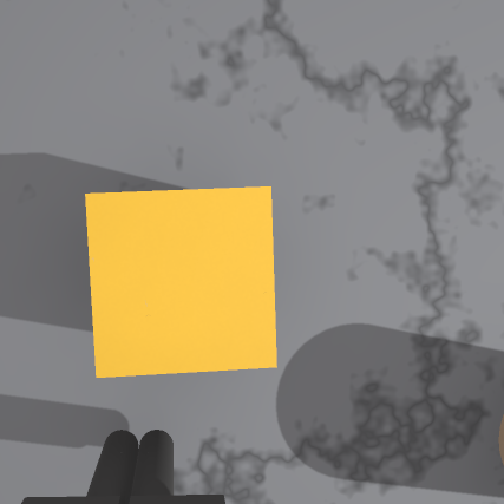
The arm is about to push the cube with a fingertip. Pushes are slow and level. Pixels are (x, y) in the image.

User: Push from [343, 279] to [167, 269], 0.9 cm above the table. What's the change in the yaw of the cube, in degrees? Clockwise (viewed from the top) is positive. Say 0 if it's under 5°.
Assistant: 0
